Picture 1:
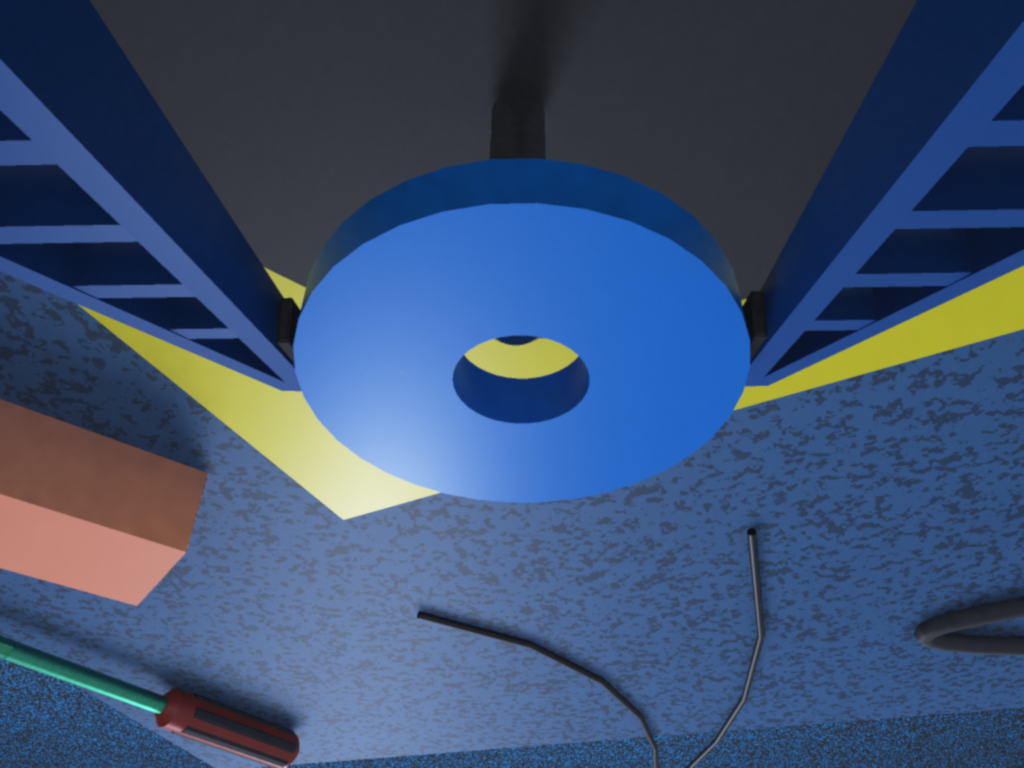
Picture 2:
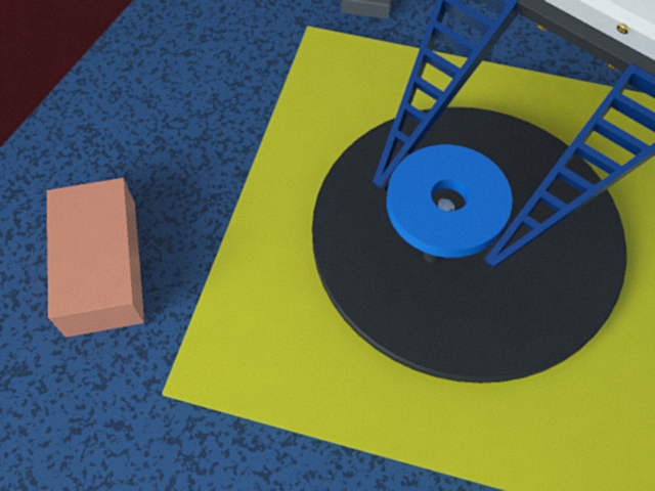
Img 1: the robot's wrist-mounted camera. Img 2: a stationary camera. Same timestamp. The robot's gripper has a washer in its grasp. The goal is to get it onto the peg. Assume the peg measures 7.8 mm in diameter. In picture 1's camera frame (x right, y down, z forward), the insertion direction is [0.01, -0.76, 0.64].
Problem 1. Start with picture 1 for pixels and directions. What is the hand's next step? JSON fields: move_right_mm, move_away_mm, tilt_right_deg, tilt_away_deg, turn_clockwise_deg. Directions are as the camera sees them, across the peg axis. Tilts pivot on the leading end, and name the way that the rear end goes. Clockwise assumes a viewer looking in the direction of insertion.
{"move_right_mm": -0.7, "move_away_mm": 0.2, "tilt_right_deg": 0, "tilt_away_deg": 0, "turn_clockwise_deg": 0}
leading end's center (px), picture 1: [521, 336]
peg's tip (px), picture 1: [515, 328]
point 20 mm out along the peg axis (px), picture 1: [514, 473]
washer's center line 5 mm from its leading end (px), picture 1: [521, 369]
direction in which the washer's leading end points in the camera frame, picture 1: [0.01, -0.77, 0.64]
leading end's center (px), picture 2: [447, 204]
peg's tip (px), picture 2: [445, 205]
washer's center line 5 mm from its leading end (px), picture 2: [449, 197]
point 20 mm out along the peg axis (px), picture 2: [452, 177]
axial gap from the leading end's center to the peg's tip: 1 mm
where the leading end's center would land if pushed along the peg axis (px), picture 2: [446, 205]
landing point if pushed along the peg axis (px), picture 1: [521, 327]
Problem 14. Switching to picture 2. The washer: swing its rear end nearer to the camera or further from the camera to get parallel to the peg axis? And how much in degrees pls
0°
